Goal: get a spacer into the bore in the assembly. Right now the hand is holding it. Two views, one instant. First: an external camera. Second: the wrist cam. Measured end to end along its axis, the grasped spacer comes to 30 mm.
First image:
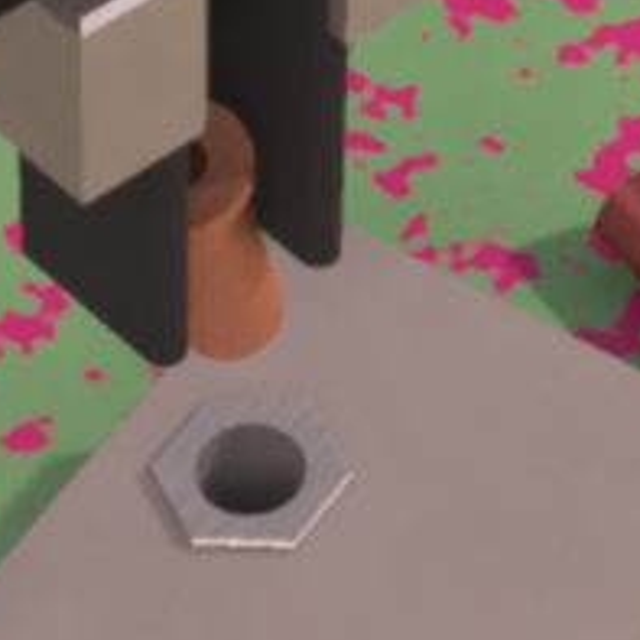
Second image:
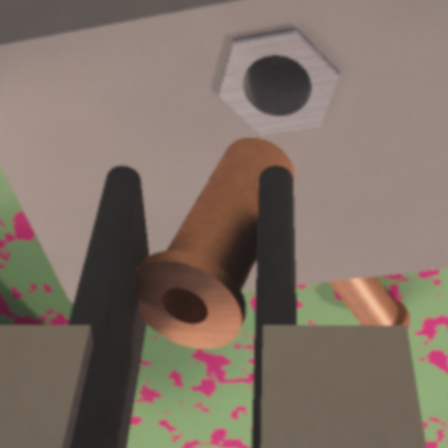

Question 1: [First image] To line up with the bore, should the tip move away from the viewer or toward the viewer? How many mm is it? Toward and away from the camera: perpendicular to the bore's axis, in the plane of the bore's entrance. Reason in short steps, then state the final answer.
The first image: tip at [230, 311], bore at [250, 469]
The second image: tip at [258, 168], bore at [277, 86]
Let g be the gap along the axis, d the offset away from the first image's camera, and s the offset to the right in the first image
s ≈ -0.6 mm
In the first image it looks 16.3 mm out along the axis: 0.59 g + 0.81 d = 16.3
In the second image it looks 12.6 mm out along the axis: 0.5 g - 0.77 d + 0.39 s = 12.6
Solving: g = 26.7 mm, d = 0.7 mm
Final answer: Toward, 0.7 mm
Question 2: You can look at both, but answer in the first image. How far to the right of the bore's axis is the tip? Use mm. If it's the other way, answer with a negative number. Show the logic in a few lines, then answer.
Tip at [230, 311], bore at [250, 469]
Gap along the axis ≈ 26.6 mm
Pushed straight in, it lands at [244, 464]
Its miss has a component of 5.2 px to the left
Scale that way ≈ 9.36 px/mm
Offset = 5.2 / 9.36 = 0.6 mm
Final answer: -0.6
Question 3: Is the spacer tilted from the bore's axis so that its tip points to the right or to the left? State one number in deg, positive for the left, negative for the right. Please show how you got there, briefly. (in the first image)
Tip at [230, 311]
20 mm back along its center line: [195, 216]
If it were straight, that would be at [219, 188]
The difference has a component of 26.4 px to the left
At about 10.07 px/mm, that's 26.4 / 10.07 = 2.6 mm
Its tail end leans asin(2.6 / 20) = 7° that way, so its tip points to the right
Final answer: -7
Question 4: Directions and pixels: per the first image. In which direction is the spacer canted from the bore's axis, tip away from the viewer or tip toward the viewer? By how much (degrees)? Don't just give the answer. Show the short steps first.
Tip at [230, 311]
20 mm back along its center line: [195, 216]
If it were straight, that would be at [219, 188]
The difference has a component of 23.1 px toward the viewer
At about 7.79 px/mm, that's 23.1 / 7.79 = 3.0 mm
Its tail end leans asin(3.0 / 20) = 9° that way, so its tip points away from the viewer
Final answer: Away, 9°
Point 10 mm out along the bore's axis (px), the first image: [245, 413]
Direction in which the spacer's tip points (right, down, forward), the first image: [0.15, 0.53, 0.84]
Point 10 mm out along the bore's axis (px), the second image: [270, 116]
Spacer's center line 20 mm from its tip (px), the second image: [212, 254]
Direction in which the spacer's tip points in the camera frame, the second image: [0.30, -0.64, 0.71]
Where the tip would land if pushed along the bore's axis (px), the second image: [277, 81]
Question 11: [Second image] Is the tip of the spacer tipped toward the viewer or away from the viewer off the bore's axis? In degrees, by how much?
Toward, 4°
